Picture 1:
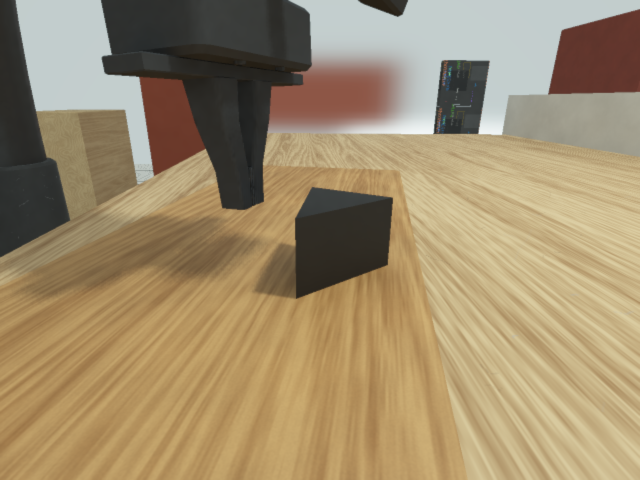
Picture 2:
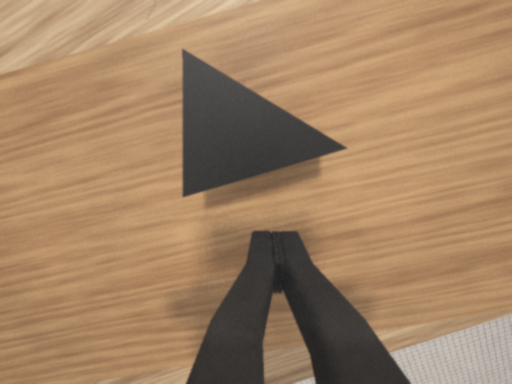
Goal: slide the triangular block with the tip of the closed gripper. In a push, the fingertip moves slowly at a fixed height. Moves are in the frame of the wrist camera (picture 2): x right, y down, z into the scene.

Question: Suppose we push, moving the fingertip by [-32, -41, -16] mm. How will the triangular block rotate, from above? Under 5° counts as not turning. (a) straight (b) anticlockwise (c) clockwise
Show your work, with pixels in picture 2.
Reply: The push goes from [274, 245] to [191, 142].
In picture 2, it goes mostly up.
The center of mass is at [241, 130]. Projected to the push's height, it's at [239, 135].
The push's line passes left of the center of mass.
Pushing up, left of the center of mass, turns it clockwise.
Answer: c

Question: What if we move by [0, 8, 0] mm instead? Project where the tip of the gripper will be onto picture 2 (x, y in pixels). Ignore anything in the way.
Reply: [274, 262]

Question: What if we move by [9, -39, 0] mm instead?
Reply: [295, 155]

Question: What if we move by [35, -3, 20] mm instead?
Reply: [339, 230]
